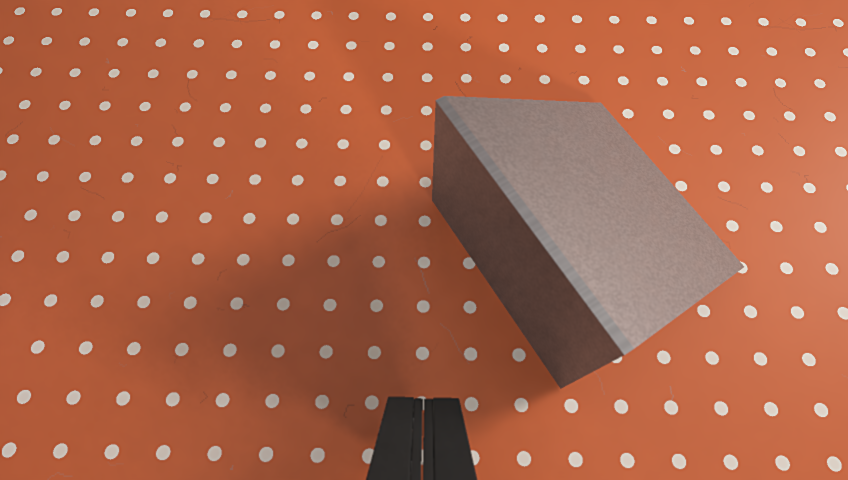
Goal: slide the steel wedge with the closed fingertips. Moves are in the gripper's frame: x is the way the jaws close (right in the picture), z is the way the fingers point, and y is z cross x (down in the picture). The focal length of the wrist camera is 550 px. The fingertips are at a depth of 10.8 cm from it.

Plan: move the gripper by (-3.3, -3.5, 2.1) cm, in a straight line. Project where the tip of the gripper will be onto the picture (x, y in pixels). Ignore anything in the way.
(271, 242)

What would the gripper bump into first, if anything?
Nothing

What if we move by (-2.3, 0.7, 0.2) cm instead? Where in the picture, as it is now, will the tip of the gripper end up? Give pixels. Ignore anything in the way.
(311, 466)
